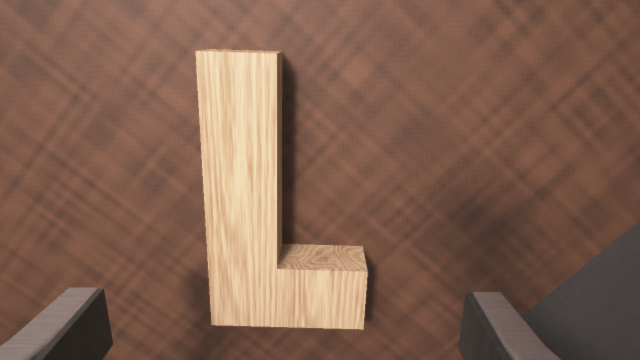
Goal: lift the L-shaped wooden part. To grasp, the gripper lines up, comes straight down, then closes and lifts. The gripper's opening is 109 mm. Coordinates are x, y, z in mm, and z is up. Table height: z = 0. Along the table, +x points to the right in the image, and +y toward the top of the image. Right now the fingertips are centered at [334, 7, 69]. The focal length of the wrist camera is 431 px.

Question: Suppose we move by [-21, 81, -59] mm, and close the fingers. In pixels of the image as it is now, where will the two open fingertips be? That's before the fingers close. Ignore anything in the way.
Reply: [94, 38] and [381, 42]

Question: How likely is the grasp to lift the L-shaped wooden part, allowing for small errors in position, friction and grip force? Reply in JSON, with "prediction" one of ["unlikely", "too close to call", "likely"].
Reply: {"prediction": "likely"}
